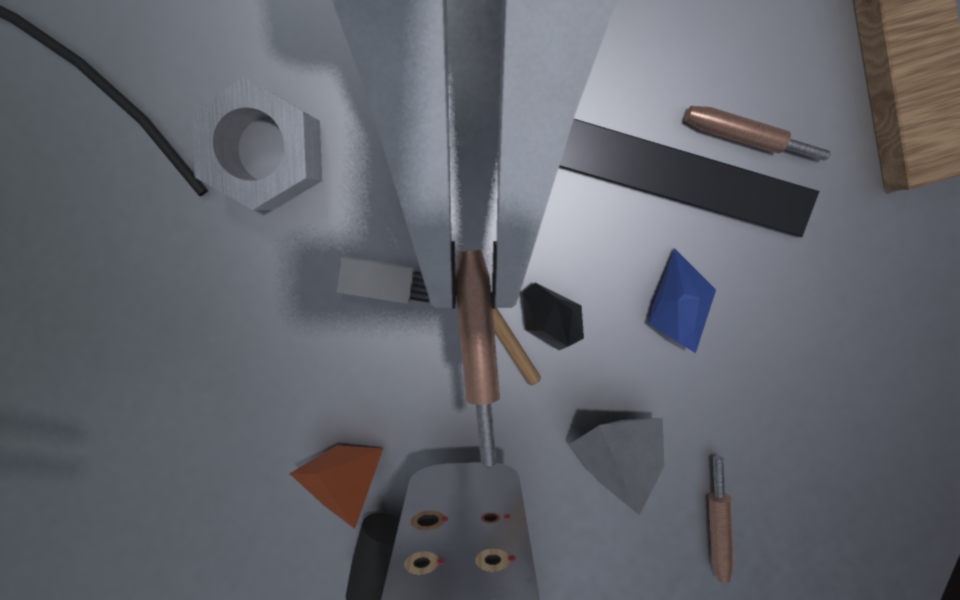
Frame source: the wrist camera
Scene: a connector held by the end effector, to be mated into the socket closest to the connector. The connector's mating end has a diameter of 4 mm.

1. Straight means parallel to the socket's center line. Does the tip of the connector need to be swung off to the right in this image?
No.
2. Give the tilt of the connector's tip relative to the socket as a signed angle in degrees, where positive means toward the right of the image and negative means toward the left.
+3°
